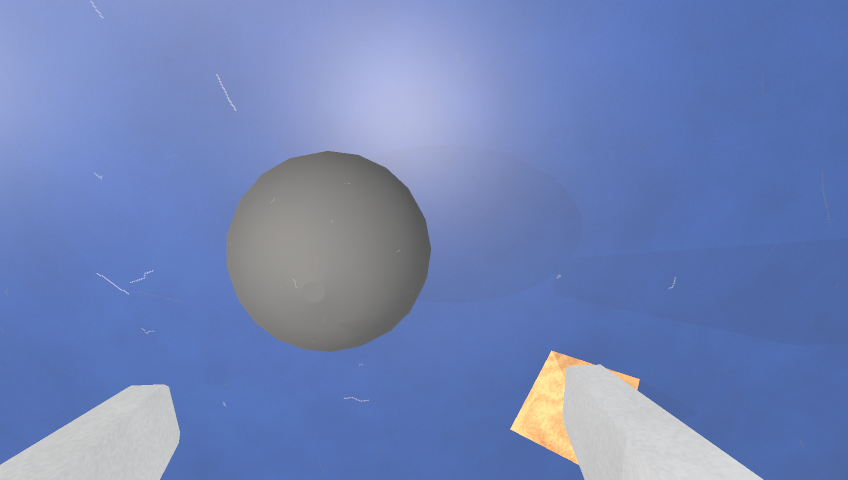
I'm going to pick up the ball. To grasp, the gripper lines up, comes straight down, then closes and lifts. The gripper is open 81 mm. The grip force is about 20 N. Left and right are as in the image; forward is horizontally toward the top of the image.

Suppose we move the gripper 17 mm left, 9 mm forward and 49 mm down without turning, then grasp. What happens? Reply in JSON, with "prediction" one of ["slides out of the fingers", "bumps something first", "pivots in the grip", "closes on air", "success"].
{"prediction": "success"}

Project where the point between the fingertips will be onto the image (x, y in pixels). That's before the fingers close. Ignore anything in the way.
[325, 272]
